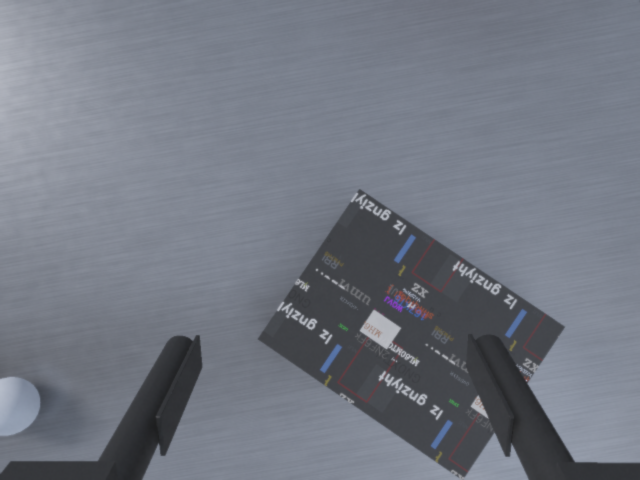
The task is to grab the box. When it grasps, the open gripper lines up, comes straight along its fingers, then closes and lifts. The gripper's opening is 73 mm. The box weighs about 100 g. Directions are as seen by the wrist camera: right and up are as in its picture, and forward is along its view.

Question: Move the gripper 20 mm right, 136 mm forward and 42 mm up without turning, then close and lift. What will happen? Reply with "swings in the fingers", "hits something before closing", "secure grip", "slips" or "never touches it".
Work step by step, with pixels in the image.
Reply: Open fingertips: (294, 217) and (435, 216)
Their height above the table: 19 mm
Way in: clear.
The fingers overlap it by 25 mm from their tips.
They meet a corner or a slope.
That's too steep for friction to hold.
Answer: slips
